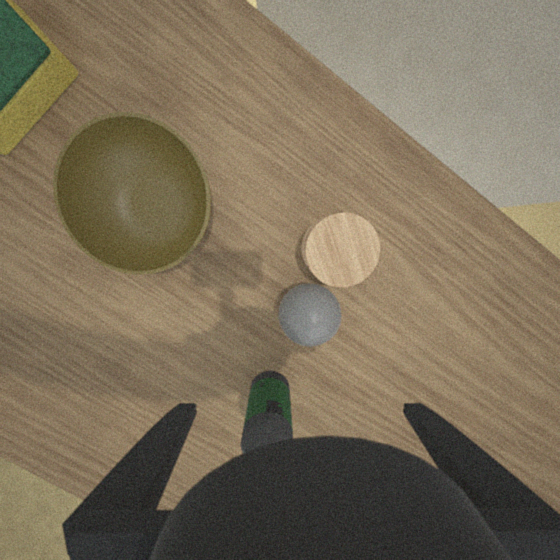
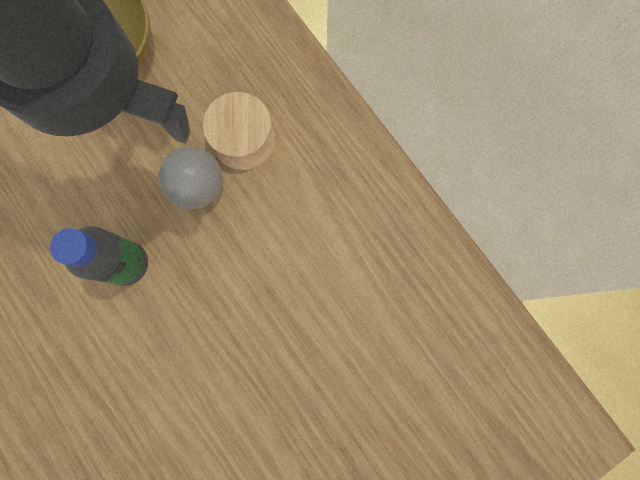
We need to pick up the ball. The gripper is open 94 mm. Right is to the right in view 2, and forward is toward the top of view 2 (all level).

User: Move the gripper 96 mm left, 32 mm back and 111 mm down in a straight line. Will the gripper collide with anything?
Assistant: No.
